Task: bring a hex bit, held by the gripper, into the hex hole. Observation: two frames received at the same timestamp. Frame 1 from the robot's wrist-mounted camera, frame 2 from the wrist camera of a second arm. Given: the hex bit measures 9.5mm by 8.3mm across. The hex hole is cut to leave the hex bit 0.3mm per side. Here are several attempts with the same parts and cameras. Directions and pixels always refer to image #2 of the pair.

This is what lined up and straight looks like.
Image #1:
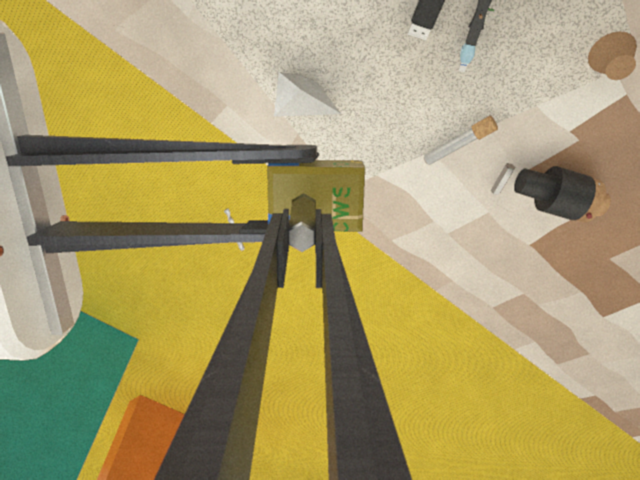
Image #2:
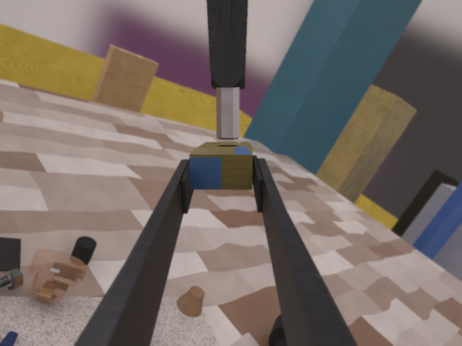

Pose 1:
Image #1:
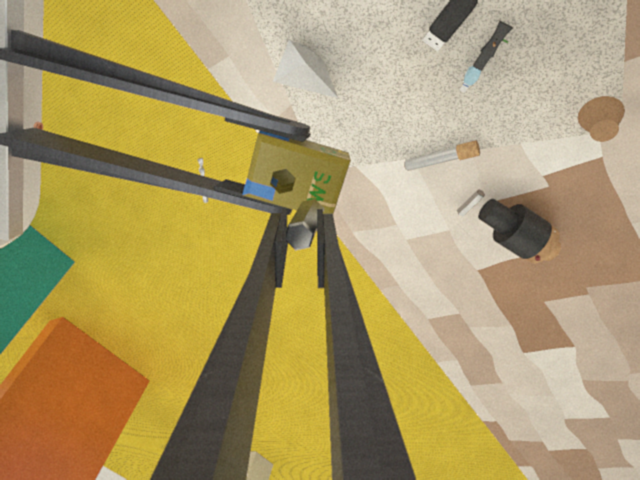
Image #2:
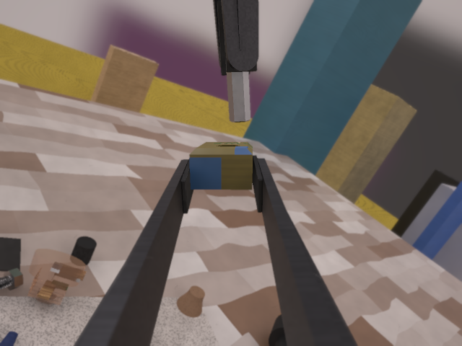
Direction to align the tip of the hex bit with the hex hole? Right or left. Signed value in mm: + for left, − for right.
5.2

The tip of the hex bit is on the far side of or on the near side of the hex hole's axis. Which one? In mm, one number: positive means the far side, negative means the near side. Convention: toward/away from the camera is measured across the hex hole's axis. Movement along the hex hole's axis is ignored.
12.4

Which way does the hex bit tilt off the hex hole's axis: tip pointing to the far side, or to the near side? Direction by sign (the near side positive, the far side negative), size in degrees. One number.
-7

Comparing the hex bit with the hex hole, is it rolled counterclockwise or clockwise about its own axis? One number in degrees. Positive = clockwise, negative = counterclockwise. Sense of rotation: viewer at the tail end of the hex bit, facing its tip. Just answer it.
-1

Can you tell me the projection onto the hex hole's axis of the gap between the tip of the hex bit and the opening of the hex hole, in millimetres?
9.9
